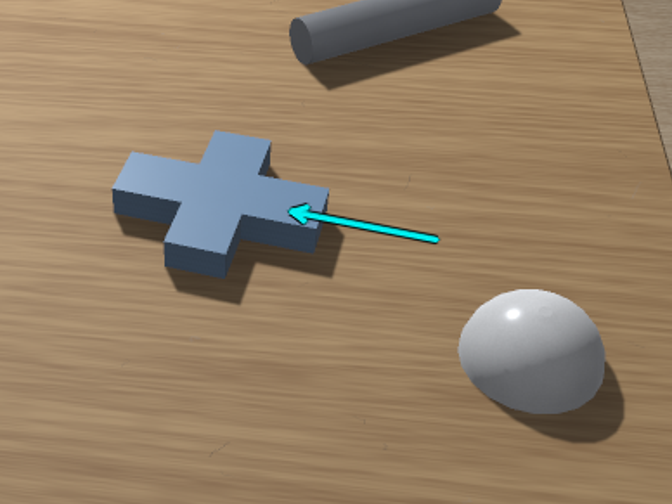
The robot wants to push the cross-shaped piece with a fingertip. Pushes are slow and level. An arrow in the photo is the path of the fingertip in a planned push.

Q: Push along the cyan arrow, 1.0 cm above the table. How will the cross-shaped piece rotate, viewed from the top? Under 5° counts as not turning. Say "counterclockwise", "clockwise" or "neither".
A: neither
